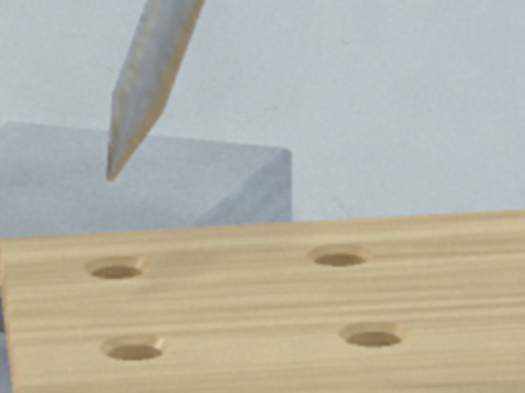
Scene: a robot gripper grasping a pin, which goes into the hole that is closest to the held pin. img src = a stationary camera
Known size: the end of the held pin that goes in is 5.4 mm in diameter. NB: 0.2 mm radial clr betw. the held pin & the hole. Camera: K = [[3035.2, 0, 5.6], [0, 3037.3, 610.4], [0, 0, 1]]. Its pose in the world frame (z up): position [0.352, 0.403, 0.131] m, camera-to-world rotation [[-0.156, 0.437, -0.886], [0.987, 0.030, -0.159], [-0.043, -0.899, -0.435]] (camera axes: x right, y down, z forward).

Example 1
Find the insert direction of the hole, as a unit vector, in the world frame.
[0.00, 0.00, -1.00]

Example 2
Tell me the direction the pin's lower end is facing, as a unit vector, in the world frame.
[0.18, -0.35, -0.92]

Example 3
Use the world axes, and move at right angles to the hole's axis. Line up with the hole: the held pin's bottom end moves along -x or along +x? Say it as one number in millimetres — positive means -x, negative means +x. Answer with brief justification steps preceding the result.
Move right ≈ 2.1 mm, along [-0.13, 0.99, 0.00]
Move to the far side ≈ 1.0 mm, along [-0.99, -0.13, 0.00]
x: 2.1 × -0.13 + 1.0 × -0.99 = -1.3 mm
Answer: 1.3

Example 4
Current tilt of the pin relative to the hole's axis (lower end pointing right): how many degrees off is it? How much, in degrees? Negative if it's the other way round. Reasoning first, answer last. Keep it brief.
Lower end at (109, 180)
10 mm back along its center line: (144, 83)
If it were straight, that would be at (106, 80)
The difference has a component of 38.5 px right
At about 10.3 px/mm, that's 38.5 / 10.3 = 3.7 mm
Its tail end leans asin(3.7 / 10) = 22° that way, so its lower end points left
Answer: -22

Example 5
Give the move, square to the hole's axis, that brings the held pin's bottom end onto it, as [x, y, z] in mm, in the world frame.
[-1.3, 1.9, 0.0]

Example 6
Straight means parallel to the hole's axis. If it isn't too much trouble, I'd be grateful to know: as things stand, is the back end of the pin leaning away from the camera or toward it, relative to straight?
Away

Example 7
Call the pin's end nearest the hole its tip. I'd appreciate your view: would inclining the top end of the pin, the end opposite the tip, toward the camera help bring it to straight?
Yes
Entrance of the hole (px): (134, 347)
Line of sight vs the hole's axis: 69°
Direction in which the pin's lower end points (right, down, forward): [-0.34, 0.89, 0.29]
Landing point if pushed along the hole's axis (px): (114, 351)
